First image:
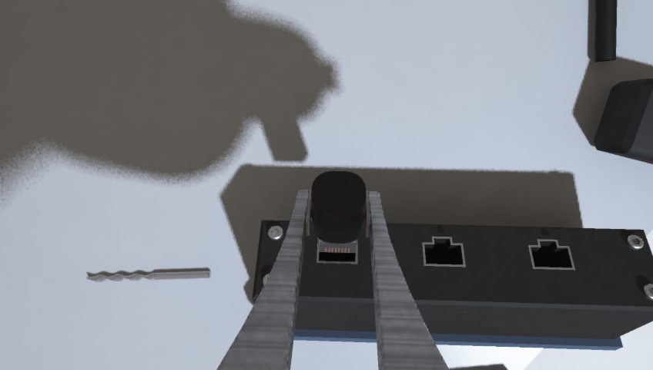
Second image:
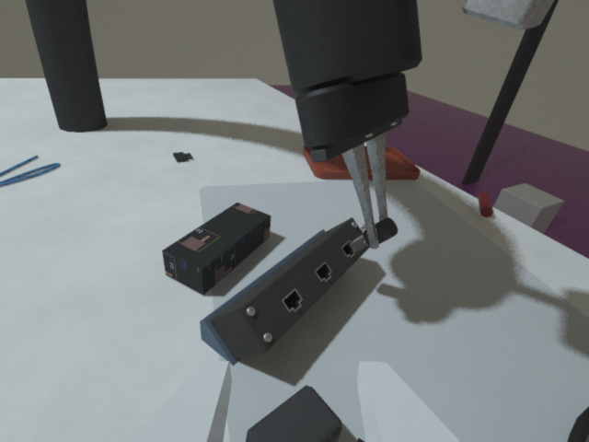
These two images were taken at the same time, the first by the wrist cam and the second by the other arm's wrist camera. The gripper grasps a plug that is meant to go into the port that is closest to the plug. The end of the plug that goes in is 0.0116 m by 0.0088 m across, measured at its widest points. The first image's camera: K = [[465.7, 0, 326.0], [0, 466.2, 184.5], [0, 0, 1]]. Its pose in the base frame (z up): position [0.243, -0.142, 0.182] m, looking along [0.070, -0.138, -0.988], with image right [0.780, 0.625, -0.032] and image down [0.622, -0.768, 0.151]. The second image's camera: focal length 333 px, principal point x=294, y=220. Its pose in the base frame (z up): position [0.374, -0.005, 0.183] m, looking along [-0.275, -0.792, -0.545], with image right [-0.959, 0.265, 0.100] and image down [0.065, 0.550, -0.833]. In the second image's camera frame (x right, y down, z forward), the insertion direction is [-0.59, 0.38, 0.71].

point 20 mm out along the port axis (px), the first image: x=337, y=223
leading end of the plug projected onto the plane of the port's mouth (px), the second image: x=348, y=248
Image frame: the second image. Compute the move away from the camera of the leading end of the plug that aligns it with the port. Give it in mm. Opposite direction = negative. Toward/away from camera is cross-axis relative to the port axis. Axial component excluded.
0.0
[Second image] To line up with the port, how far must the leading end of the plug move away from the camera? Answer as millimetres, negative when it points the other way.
0.0
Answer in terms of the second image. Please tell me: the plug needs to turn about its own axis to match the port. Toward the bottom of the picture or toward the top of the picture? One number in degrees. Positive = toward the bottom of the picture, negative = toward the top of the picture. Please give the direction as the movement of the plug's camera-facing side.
0
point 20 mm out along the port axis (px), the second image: x=368, y=239
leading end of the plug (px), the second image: x=355, y=245
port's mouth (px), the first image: x=337, y=251
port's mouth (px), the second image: x=348, y=248
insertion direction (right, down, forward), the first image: [0.01, 0.52, 0.85]
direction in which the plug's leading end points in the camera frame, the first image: [0.01, 0.49, 0.87]
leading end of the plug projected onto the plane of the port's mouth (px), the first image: x=337, y=251
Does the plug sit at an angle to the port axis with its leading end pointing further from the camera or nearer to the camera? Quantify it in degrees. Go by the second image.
further, 1°
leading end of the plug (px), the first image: x=337, y=242
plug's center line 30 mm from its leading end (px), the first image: x=338, y=198
